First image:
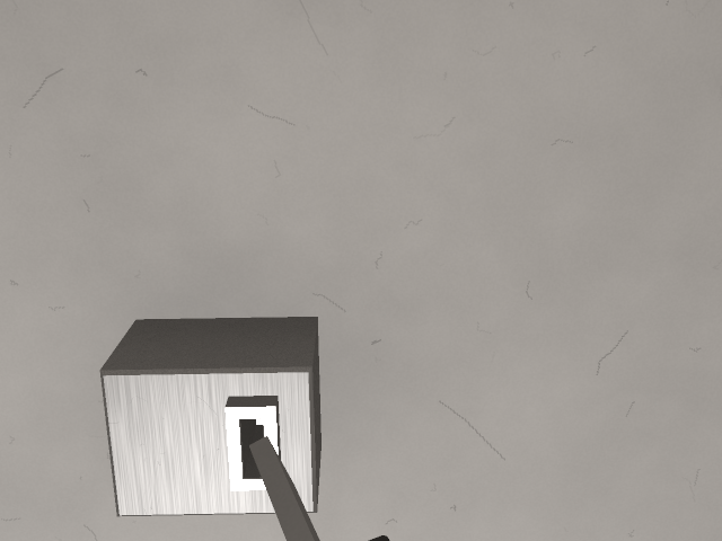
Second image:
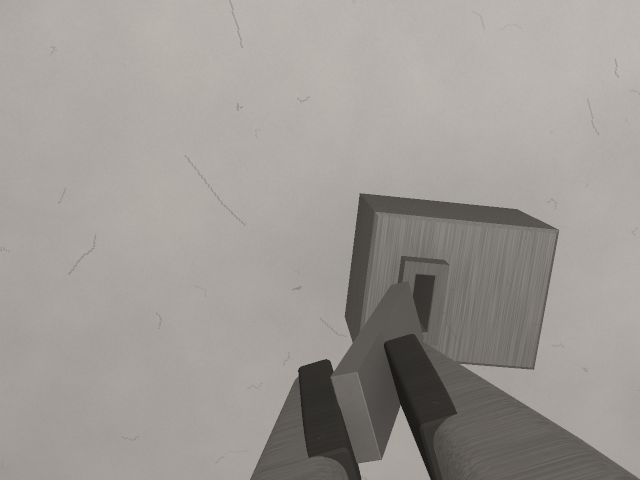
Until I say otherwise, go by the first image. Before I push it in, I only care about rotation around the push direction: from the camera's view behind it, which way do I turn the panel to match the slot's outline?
Clockwise
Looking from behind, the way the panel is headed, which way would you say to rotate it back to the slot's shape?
Clockwise.
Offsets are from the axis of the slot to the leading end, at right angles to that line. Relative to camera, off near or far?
Near
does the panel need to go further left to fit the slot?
yes
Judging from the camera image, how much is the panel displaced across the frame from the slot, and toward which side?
5.6 mm toward the right
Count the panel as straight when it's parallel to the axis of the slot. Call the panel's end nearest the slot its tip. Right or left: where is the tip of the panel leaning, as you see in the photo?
left
